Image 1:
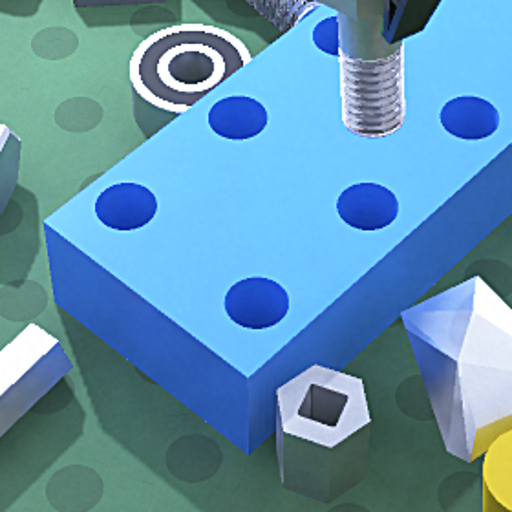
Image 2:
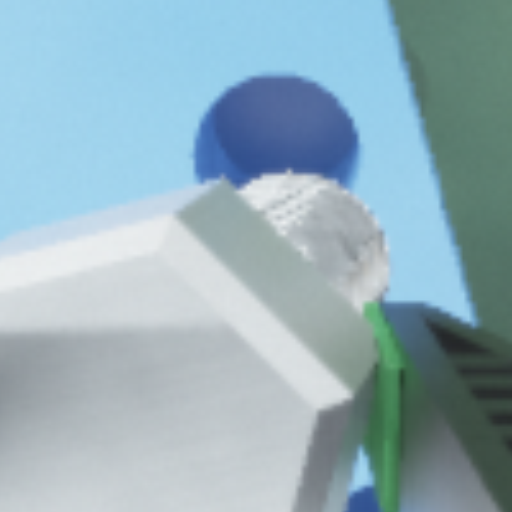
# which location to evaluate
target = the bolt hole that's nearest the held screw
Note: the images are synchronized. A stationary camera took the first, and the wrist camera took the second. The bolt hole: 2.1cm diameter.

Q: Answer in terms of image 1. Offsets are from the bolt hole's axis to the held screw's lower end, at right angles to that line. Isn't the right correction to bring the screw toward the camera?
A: No
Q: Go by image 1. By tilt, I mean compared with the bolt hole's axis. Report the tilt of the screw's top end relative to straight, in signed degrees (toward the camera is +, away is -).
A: -8°
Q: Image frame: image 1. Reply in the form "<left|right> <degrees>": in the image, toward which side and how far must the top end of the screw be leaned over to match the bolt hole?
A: right 5
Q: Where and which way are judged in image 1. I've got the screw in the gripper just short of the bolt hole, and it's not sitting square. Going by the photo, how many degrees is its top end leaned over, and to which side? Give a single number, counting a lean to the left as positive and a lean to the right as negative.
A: 5°
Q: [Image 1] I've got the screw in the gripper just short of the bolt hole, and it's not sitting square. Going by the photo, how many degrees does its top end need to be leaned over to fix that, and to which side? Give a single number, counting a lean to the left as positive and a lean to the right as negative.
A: -5°
